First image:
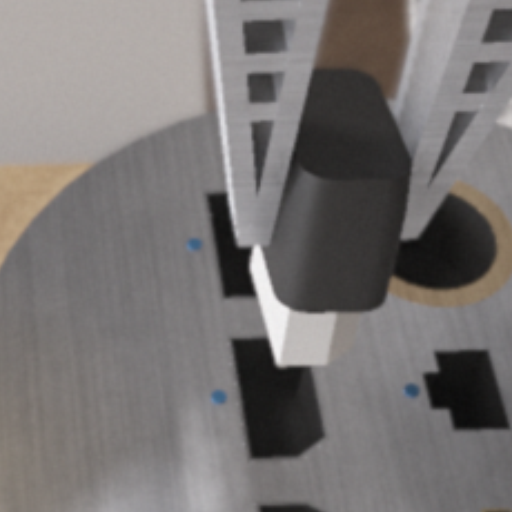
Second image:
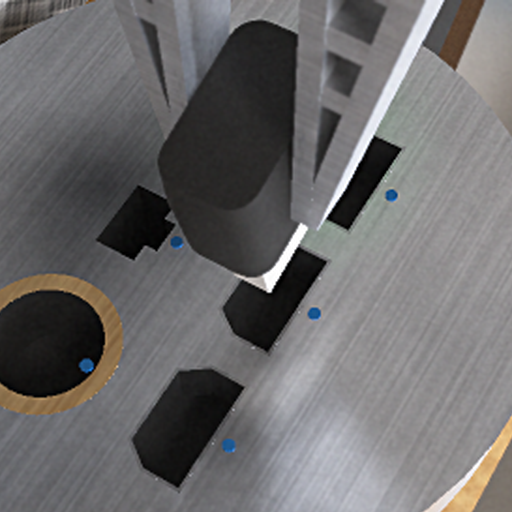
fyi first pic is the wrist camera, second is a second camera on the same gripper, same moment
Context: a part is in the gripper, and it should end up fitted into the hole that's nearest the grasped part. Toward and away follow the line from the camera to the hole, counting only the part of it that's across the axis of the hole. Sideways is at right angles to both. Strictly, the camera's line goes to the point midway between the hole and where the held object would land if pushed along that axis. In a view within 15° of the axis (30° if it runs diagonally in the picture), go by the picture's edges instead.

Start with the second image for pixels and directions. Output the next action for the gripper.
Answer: Tilt the part's tail end 7 degrees right and 11 degrees to the far side, pivoting on its leading end. Then push it straight in.
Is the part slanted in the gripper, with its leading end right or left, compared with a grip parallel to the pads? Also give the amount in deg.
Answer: right, 2 degrees
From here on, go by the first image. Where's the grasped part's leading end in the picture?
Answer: (302, 315)
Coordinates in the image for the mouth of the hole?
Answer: (278, 395)
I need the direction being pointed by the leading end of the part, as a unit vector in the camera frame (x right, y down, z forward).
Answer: [0.00, 0.76, 0.65]
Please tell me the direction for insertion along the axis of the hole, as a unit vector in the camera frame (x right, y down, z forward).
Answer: [0.01, 0.59, 0.80]
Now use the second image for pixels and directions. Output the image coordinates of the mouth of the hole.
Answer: (270, 291)
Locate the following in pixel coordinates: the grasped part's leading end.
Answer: (272, 223)
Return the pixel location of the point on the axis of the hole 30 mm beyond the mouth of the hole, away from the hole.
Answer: (274, 167)
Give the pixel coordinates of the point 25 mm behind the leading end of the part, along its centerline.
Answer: (247, 128)
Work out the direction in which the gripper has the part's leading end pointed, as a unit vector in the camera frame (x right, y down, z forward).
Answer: [0.14, 0.18, 0.97]
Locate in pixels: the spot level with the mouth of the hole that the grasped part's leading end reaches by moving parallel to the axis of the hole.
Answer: (270, 291)
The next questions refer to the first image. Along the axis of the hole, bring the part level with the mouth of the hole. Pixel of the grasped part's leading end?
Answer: (278, 396)
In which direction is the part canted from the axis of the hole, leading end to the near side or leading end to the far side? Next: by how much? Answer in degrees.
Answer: near side, 12 degrees
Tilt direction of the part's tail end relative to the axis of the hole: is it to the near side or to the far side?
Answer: far side
